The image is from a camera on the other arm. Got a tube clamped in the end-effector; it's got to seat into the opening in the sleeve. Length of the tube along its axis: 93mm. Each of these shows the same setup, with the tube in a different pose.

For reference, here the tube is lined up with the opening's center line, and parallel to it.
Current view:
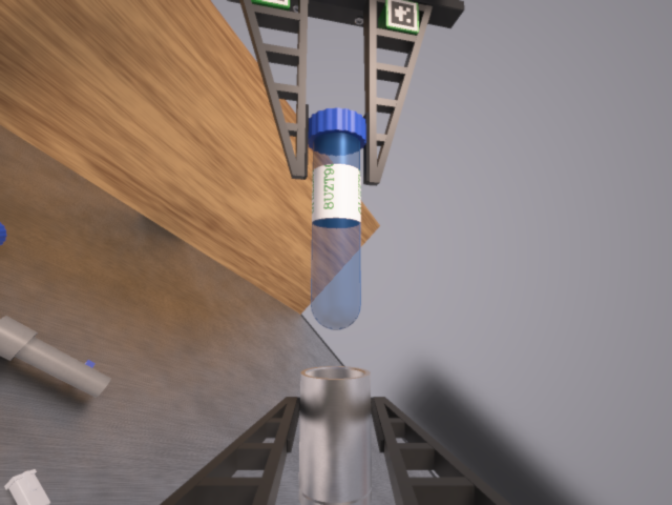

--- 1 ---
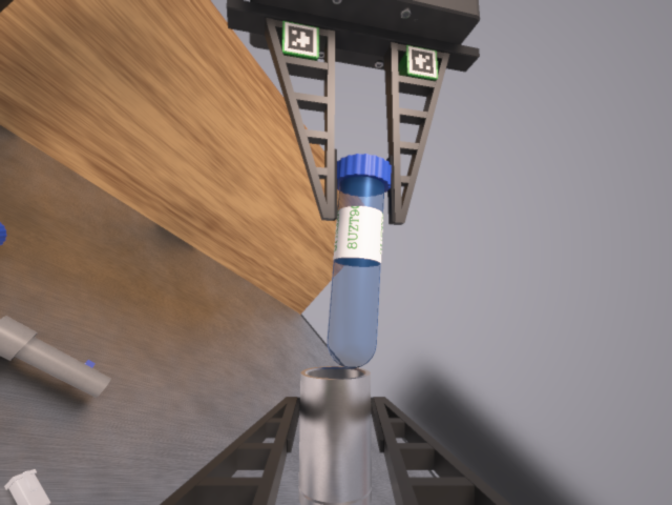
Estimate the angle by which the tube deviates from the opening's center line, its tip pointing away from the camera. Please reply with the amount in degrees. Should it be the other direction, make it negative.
-4.7

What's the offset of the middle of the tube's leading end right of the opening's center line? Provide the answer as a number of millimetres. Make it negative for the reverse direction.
6.1
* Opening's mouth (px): (335, 372)

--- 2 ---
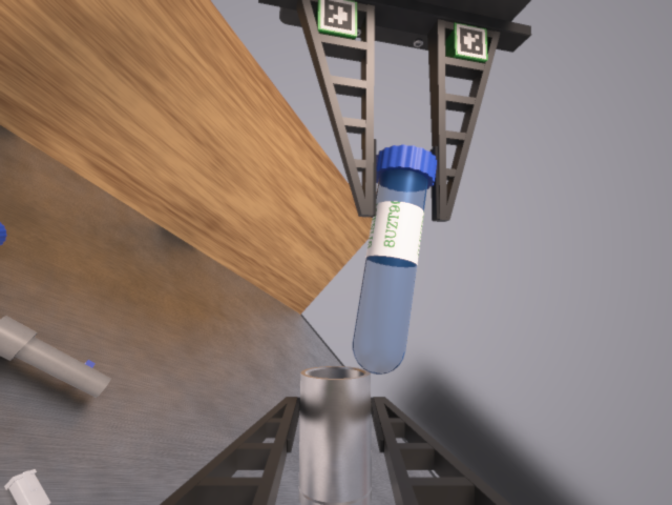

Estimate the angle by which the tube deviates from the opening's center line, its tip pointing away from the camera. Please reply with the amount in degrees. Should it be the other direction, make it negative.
-3.3

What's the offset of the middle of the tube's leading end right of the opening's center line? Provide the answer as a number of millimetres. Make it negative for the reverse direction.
15.9
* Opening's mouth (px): (335, 372)

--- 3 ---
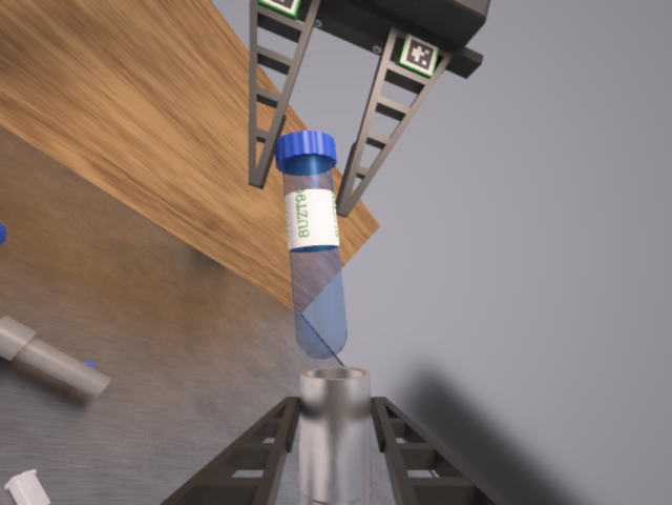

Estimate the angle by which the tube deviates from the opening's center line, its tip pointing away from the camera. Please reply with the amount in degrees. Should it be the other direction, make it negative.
1.2

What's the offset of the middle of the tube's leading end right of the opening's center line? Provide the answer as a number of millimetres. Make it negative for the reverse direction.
-4.8
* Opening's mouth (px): (335, 372)

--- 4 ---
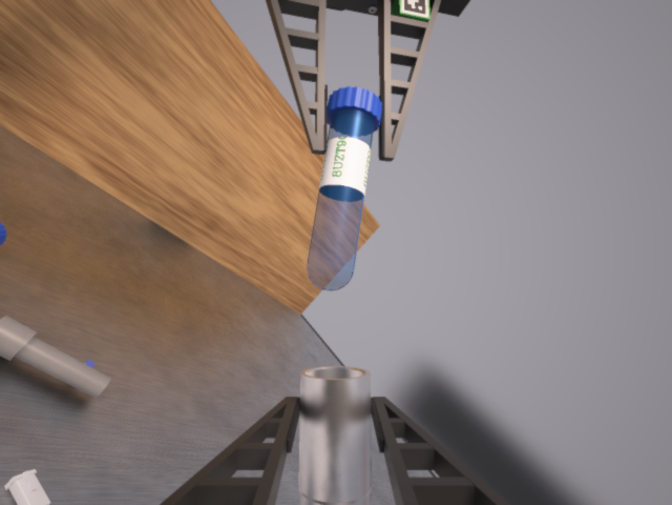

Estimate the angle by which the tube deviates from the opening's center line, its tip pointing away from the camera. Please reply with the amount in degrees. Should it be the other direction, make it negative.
-2.4

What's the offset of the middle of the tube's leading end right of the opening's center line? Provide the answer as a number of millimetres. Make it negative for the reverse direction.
-3.9
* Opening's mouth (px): (335, 372)

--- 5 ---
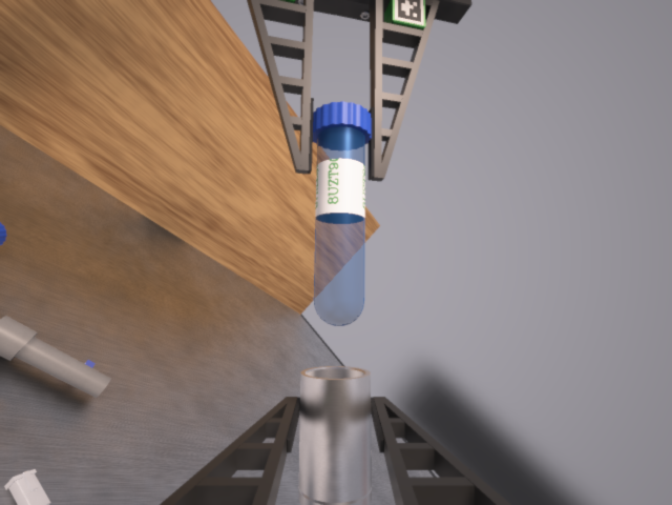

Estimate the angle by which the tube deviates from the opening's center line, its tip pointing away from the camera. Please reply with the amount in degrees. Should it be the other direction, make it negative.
0.0

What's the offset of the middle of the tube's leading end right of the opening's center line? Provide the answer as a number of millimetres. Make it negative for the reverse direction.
1.2
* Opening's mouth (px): (335, 372)

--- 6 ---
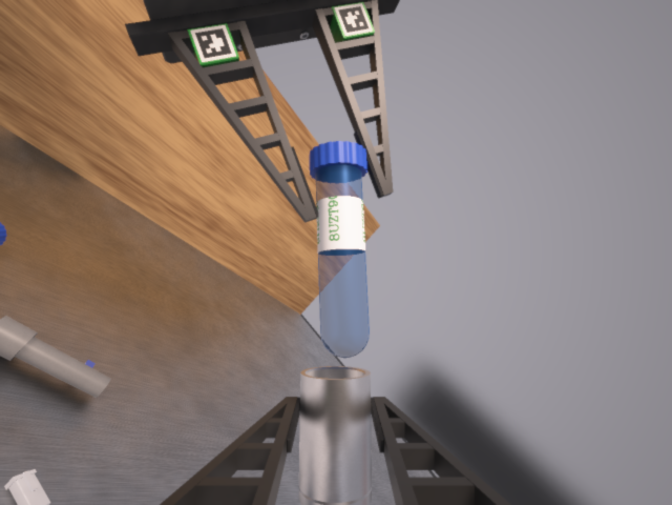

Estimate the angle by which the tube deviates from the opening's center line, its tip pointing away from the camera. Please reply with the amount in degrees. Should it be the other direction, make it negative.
0.0

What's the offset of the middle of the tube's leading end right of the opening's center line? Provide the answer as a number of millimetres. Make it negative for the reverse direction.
4.4
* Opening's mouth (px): (335, 372)

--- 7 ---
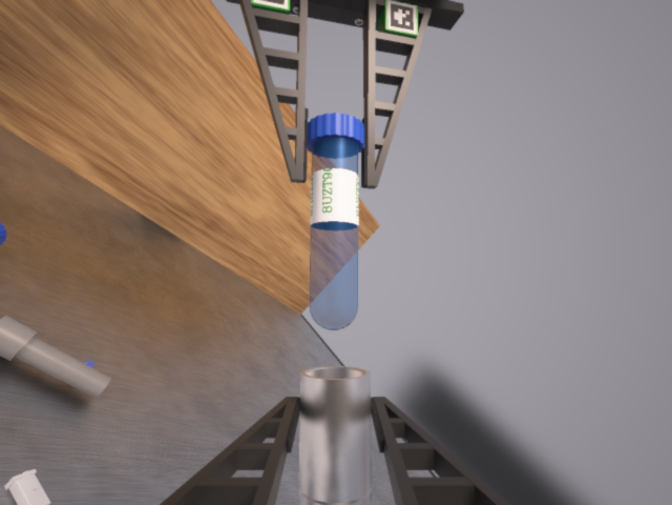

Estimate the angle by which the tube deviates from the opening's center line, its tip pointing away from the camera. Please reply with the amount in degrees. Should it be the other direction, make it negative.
1.0

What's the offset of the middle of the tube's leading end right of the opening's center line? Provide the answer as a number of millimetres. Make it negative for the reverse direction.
-1.0
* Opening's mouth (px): (335, 372)
